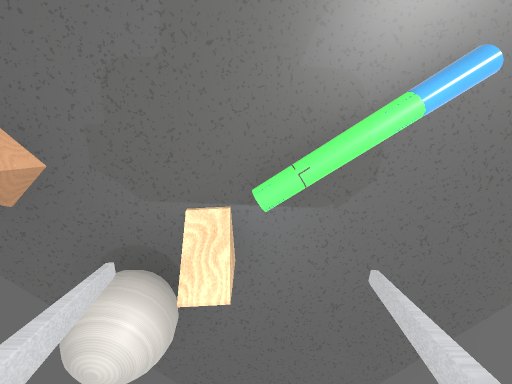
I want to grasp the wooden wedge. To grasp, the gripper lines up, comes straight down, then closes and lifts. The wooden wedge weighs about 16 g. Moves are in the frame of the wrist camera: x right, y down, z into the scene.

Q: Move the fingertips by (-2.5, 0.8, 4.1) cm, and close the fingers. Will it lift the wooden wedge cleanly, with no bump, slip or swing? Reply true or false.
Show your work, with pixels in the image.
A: Open fingertips: (117, 258) and (294, 263)
Their height above the table: 1.9 cm
Way in: clear.
The fingers overlap it by 1.3 cm from their tips.
Width at the pads: 2.8 cm
Once gripped, the pads press on it about 5° from head-on.
Weight: about 16 g
Center of mass: (209, 254), 0.1 cm horizontally from the middle of where it's gripped
The pads can hold that.
Answer: true

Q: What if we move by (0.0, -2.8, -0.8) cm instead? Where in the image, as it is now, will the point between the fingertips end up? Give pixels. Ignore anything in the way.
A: (243, 206)

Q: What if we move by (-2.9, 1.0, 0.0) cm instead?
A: (174, 296)

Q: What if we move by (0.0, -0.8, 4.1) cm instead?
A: (248, 234)

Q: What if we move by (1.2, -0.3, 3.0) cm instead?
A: (268, 246)

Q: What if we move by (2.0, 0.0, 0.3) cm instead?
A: (292, 269)

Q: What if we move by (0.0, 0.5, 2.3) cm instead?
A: (247, 266)

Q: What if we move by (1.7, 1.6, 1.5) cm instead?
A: (280, 292)
